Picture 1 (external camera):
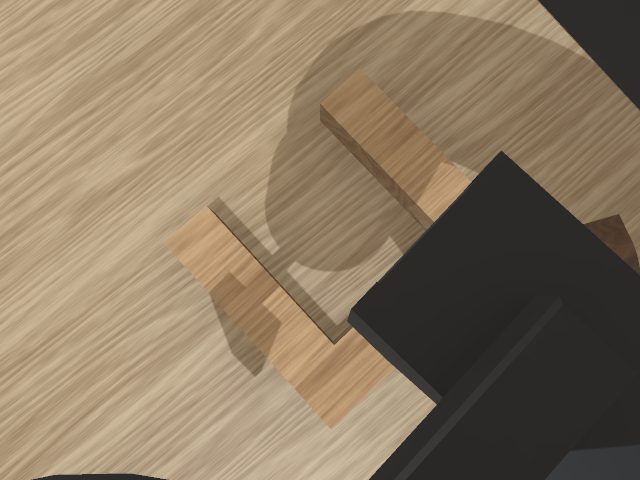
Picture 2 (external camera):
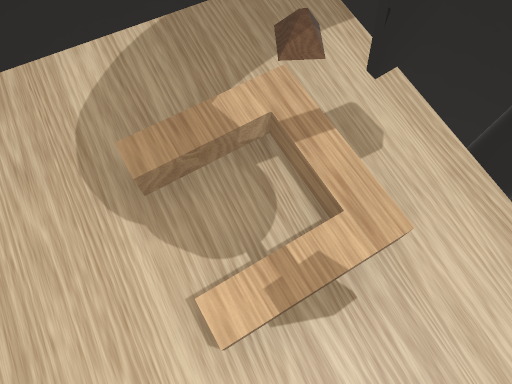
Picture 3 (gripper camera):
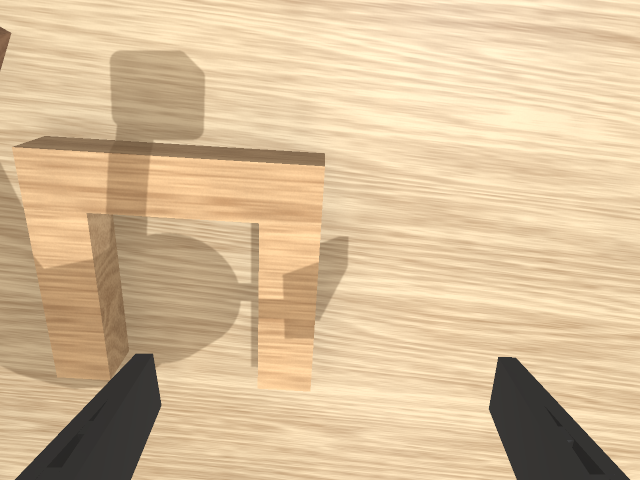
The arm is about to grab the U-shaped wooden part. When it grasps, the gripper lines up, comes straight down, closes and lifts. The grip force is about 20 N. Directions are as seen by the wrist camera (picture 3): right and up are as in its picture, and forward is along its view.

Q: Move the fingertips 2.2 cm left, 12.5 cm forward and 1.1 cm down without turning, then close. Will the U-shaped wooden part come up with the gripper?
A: Yes.

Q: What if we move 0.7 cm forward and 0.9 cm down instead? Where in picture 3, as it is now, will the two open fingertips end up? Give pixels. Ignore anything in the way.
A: [166, 405] and [483, 408]
